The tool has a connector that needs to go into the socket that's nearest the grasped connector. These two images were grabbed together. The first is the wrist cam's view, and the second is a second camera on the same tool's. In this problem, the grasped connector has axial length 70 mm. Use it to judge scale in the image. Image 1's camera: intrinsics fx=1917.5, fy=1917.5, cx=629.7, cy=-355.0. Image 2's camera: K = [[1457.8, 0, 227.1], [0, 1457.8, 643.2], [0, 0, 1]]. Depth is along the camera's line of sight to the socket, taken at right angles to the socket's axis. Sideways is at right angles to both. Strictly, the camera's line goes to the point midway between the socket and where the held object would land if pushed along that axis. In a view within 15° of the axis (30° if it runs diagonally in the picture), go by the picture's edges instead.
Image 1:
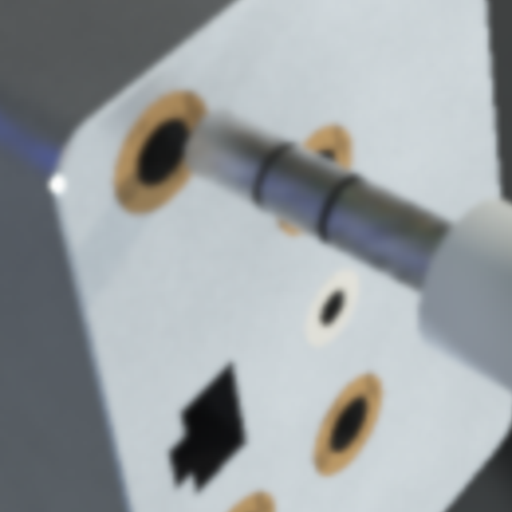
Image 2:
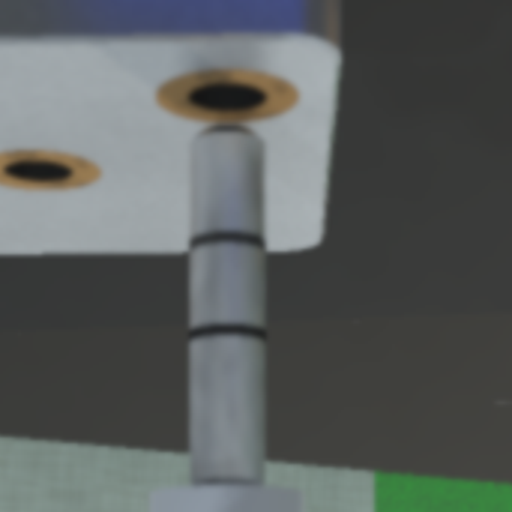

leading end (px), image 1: x=203, y=137
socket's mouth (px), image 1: x=162, y=152
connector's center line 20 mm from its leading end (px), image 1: x=373, y=225
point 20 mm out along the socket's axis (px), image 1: x=331, y=241
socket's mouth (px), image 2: x=227, y=97
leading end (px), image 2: x=227, y=133
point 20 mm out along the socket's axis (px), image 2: x=227, y=344
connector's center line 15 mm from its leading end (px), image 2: x=227, y=313
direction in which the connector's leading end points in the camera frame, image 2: [0.00, -1.00, 0.00]
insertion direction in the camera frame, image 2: [0.00, -1.00, 0.00]
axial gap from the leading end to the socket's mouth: 1.7 mm
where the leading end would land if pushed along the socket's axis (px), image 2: x=227, y=112
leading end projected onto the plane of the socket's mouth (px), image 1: x=189, y=130

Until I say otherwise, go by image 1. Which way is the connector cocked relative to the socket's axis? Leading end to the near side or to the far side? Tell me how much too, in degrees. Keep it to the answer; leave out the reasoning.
0.0°

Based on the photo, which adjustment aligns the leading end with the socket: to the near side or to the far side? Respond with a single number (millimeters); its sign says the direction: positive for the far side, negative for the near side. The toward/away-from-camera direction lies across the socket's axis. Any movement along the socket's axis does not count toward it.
-2.0

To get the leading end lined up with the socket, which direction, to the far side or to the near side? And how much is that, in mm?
2.0 mm to the near side

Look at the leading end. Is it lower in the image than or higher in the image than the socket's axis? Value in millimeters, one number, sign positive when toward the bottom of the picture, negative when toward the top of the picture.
-2.7

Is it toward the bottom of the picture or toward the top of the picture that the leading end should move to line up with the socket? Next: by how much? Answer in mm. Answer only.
2.7 mm down

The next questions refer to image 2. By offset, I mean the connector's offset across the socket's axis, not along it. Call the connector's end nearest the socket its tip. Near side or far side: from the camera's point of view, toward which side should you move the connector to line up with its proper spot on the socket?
Near side
